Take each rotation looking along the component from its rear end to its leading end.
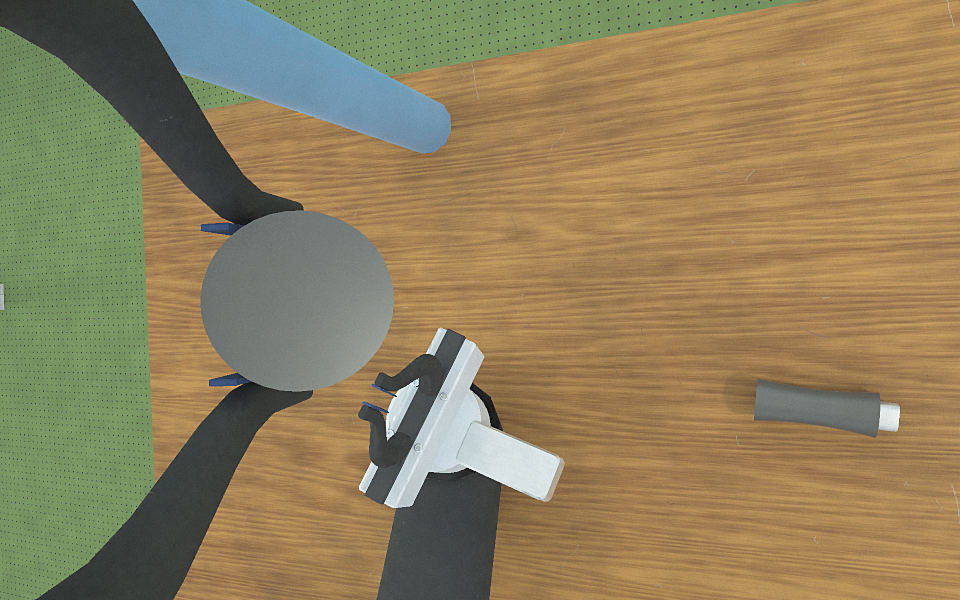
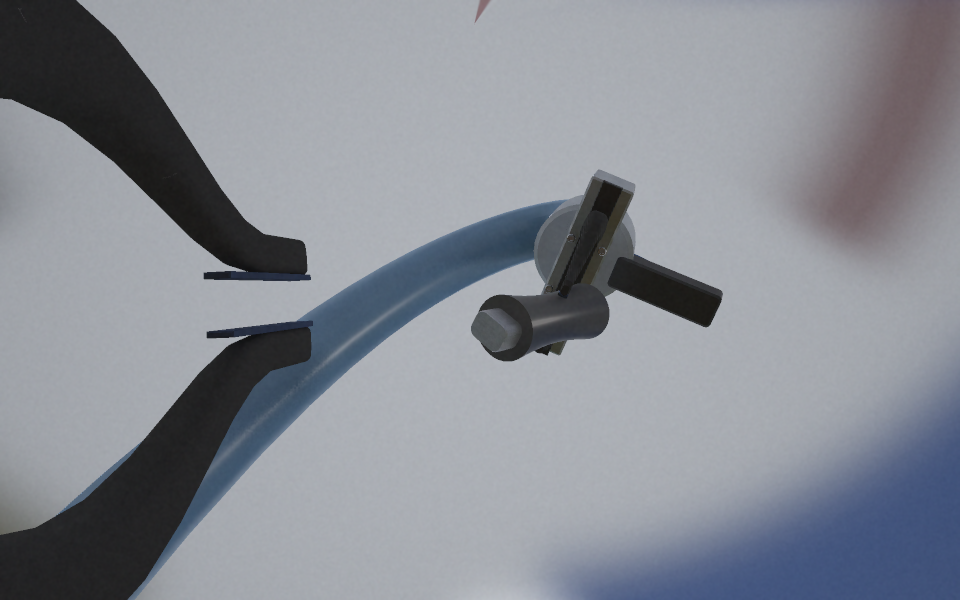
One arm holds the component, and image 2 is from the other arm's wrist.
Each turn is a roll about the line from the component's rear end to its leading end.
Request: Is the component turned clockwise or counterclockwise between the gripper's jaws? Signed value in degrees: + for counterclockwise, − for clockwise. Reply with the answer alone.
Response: 5.7
